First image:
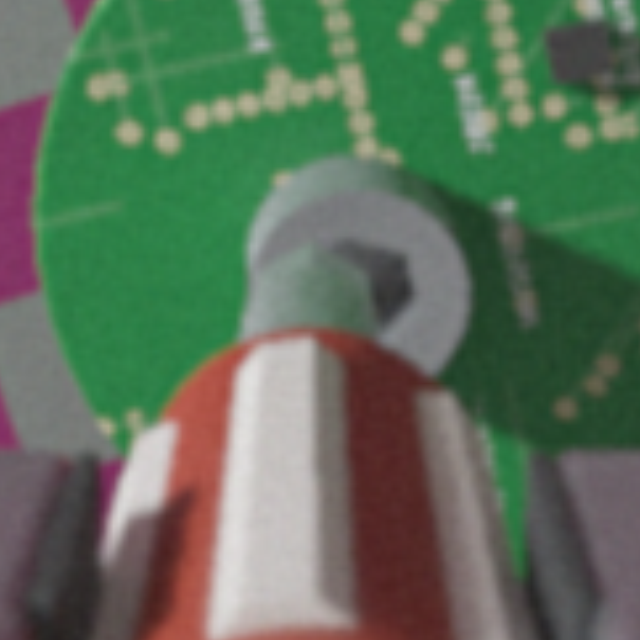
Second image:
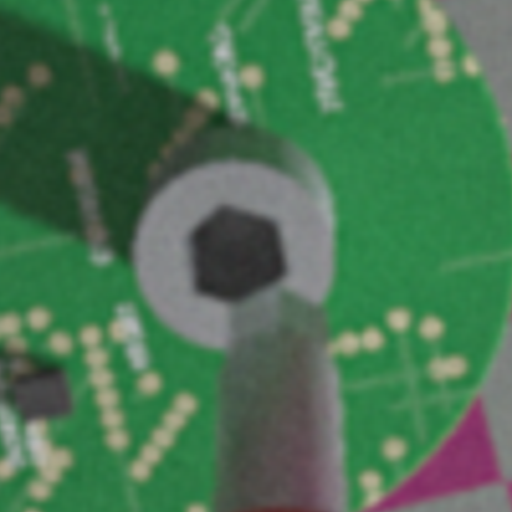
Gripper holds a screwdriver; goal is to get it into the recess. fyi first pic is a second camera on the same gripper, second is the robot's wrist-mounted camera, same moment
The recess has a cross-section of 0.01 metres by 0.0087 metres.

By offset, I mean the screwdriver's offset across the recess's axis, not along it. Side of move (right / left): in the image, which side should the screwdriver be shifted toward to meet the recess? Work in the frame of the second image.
Left
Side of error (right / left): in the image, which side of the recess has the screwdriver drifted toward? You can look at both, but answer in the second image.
Right
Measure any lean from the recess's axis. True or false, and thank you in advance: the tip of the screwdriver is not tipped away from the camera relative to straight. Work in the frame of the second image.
True
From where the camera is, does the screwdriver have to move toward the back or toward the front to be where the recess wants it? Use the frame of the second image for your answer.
front
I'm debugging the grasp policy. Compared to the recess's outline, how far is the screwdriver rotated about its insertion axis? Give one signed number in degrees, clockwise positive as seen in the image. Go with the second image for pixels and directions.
13.1°
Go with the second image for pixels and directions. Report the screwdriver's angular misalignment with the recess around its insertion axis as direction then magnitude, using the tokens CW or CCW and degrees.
CW 13.1
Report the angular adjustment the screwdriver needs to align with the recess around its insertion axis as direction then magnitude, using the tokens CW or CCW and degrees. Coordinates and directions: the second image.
CCW 13.1
